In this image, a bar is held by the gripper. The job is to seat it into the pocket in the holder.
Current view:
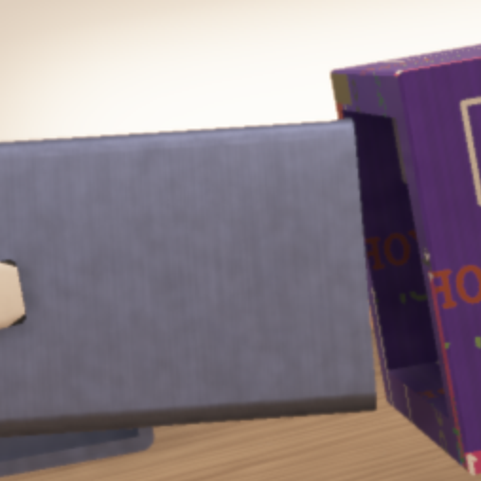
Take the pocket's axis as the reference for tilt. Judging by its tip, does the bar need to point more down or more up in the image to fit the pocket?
up
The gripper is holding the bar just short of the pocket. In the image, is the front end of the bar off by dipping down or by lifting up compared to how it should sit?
down
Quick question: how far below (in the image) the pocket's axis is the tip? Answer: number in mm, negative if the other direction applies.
0
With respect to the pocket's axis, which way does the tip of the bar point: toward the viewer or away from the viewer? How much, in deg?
toward, 3°
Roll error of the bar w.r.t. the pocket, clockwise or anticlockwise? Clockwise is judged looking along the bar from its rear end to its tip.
anticlockwise
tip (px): [350, 264]
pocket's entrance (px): [391, 252]
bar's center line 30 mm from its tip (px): [78, 283]
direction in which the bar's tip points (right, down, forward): [1.00, -0.06, 0.03]
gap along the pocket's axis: 5 mm
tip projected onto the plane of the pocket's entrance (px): [392, 256]
